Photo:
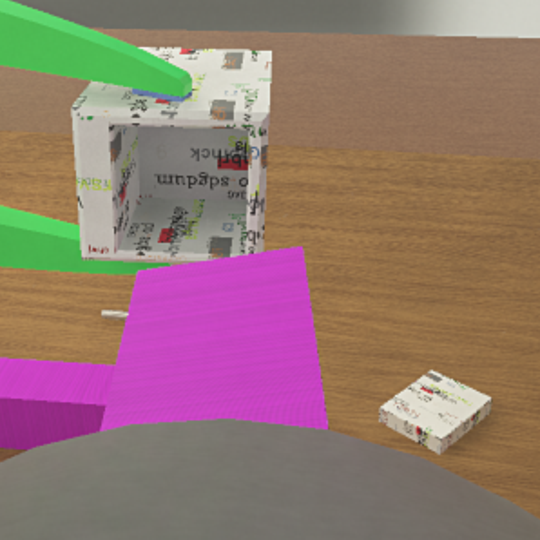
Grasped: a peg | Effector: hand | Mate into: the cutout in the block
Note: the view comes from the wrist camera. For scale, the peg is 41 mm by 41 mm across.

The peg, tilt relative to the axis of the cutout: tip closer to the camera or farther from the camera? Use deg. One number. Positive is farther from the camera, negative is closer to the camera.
-1

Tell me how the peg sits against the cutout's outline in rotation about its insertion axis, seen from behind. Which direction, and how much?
Counterclockwise, 11 degrees

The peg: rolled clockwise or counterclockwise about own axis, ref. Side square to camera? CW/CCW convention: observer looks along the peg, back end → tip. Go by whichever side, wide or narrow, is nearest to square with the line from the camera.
counterclockwise

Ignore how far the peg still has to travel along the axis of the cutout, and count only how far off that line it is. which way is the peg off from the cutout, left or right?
right

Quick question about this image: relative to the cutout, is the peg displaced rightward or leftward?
It's displaced rightward.

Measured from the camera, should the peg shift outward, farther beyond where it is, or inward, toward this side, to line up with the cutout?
Inward

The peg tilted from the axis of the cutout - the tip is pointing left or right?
left

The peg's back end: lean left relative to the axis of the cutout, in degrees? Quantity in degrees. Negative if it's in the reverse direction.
-2

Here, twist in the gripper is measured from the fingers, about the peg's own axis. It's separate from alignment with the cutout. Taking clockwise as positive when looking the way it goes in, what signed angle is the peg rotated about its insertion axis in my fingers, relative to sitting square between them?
-11°

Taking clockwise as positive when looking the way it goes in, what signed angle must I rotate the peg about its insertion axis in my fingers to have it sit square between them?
11°

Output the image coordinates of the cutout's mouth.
(180,193)

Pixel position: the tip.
(233,329)

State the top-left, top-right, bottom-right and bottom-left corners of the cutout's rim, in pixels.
(112,125), (249,130), (245,256), (117,251)

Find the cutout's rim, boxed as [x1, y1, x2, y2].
[112, 125, 249, 256]

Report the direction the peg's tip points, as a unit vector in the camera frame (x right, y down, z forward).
[0.03, -0.50, 0.87]

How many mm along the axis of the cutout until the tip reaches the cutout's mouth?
63 mm

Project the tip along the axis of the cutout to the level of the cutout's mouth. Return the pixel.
(242,232)

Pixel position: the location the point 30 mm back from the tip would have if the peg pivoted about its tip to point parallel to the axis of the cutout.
(226,394)
